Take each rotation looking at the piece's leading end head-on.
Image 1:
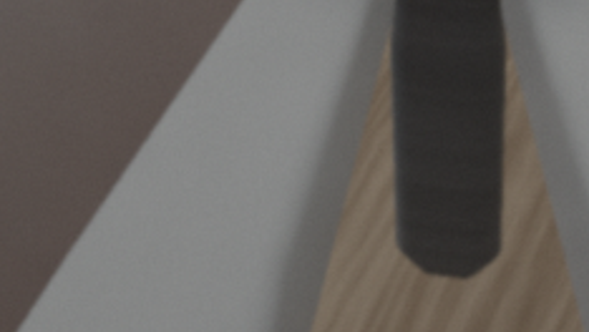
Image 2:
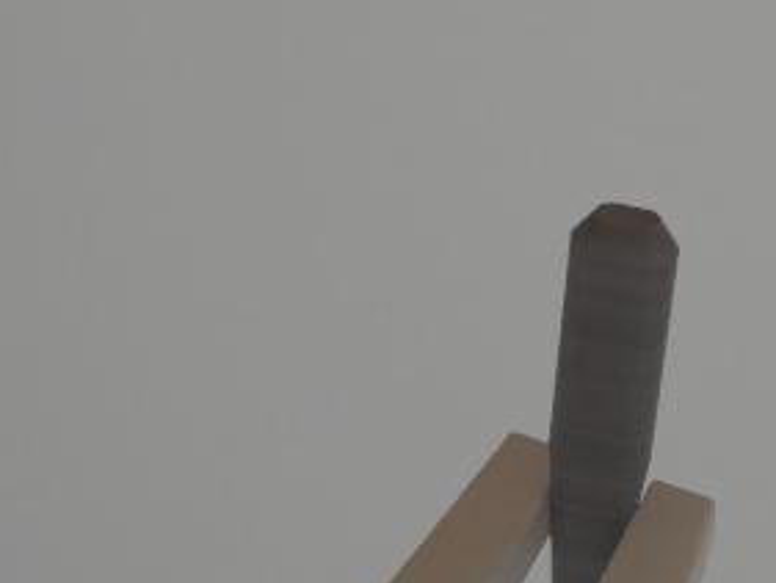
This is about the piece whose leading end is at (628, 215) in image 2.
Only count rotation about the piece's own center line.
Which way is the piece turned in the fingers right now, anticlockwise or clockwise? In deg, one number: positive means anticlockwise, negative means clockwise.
10
